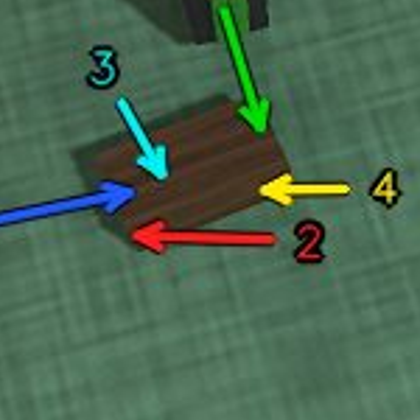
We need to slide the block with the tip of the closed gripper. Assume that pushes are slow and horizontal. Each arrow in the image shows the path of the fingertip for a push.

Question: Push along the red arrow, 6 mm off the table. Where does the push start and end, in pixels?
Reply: From (271, 239) to (138, 235)

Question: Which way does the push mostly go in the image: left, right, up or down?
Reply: left

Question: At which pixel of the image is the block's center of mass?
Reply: (196, 173)

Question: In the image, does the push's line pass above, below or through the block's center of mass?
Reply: Below it

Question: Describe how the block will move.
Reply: It slides, and turns clockwise by about 20° (seen from above).
